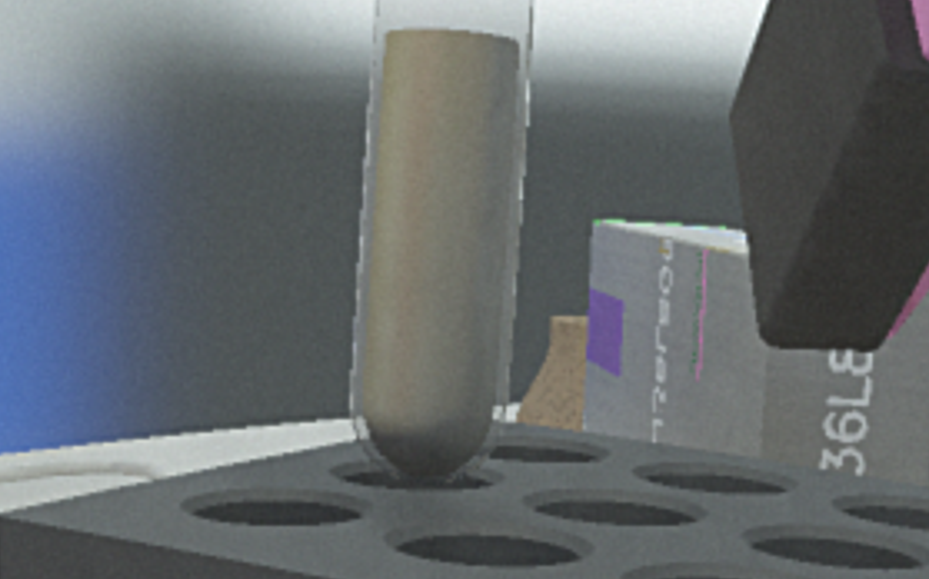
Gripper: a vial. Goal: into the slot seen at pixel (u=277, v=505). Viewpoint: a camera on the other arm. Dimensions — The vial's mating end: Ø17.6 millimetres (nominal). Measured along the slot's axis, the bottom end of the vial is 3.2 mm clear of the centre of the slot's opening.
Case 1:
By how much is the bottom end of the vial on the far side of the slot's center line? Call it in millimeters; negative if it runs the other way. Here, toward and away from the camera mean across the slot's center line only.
-0.5
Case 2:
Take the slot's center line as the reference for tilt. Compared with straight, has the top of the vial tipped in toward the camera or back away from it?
It has tipped 4 degrees back away from the camera.
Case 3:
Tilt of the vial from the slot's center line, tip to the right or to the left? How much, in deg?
Left, 2 degrees
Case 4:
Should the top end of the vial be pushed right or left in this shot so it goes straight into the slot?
Left.
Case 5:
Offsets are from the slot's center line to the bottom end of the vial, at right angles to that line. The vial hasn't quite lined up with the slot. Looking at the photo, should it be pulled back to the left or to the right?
It should be pulled back to the left.
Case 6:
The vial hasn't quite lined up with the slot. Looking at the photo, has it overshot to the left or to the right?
It has overshot to the right.
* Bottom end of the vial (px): [422, 483]
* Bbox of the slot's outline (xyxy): [191, 489, 364, 523]
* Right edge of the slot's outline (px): [364, 508]
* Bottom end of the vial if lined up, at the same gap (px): [278, 478]
